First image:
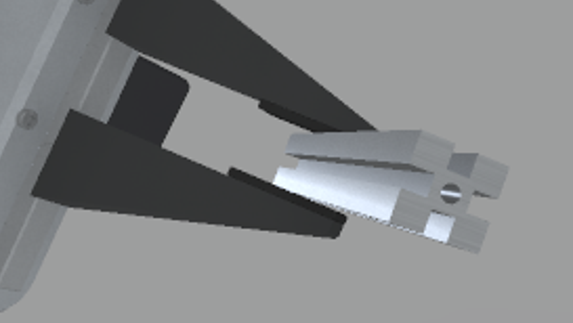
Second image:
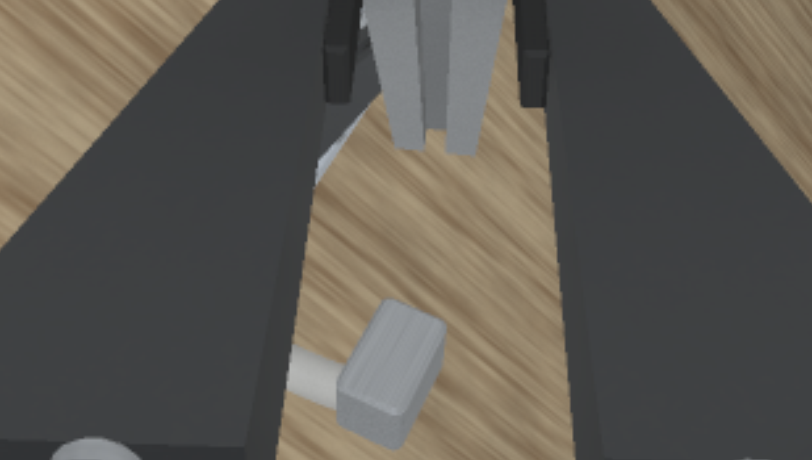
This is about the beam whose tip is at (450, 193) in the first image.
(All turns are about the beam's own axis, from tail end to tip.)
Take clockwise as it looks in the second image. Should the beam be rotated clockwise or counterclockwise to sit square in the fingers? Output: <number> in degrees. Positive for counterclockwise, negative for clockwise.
4
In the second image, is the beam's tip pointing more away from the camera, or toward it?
away
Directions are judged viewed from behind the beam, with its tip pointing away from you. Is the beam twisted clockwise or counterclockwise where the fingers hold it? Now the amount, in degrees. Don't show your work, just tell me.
4° clockwise
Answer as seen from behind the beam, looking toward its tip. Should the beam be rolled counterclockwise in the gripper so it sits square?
yes
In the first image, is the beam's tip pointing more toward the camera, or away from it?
toward
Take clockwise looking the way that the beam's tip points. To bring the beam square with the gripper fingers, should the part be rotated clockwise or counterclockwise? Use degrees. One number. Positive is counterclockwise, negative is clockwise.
4
